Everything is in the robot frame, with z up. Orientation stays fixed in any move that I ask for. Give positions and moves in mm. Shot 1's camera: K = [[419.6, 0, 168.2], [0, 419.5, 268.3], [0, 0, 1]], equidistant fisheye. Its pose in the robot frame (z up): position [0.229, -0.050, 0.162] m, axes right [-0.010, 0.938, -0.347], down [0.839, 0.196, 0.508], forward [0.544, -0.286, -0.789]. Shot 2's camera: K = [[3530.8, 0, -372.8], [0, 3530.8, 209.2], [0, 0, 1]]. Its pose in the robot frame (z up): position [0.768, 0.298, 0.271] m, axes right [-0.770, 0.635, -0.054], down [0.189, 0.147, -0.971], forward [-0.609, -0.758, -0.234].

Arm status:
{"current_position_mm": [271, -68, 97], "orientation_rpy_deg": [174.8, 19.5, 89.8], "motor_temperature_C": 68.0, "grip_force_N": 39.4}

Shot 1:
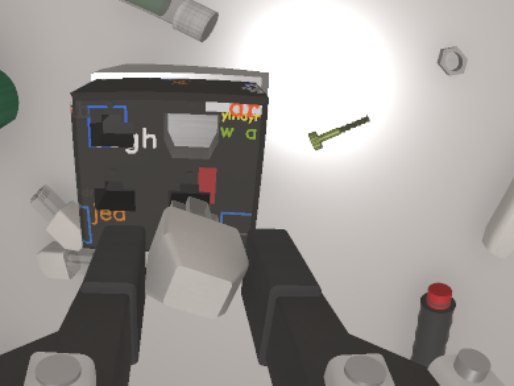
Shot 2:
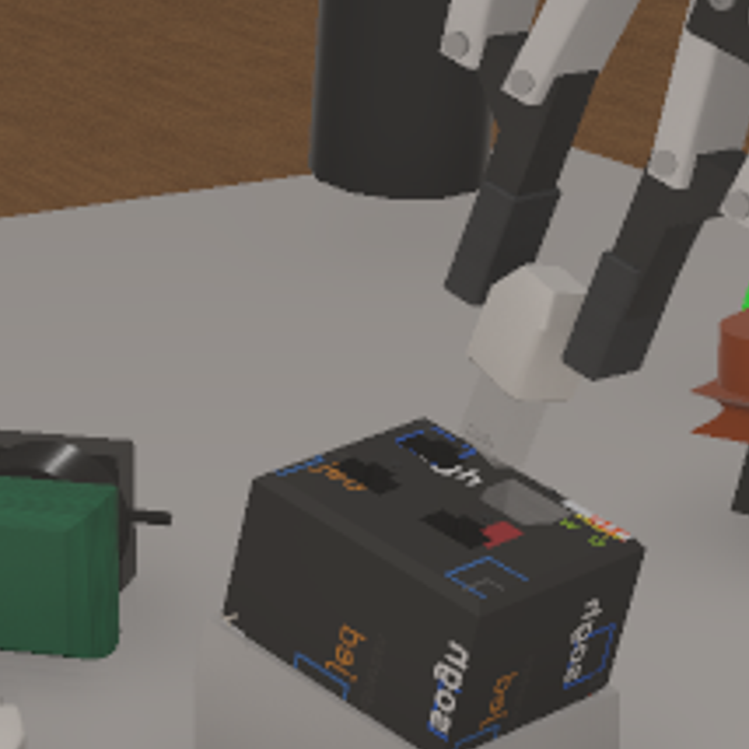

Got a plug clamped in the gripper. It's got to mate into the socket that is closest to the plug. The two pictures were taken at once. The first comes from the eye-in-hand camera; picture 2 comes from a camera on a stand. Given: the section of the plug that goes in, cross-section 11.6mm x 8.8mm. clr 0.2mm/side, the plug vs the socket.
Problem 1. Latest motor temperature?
68.0 C
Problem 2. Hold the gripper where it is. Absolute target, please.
[271, -68, 97]
